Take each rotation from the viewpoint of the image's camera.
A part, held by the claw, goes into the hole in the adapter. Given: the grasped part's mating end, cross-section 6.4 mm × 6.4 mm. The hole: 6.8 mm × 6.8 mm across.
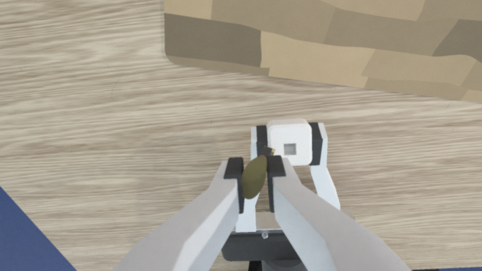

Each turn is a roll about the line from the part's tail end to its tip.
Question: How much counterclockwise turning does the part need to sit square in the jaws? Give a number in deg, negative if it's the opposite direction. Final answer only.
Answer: 20.8

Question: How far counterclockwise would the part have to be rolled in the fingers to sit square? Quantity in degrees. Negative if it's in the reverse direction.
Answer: 20.8
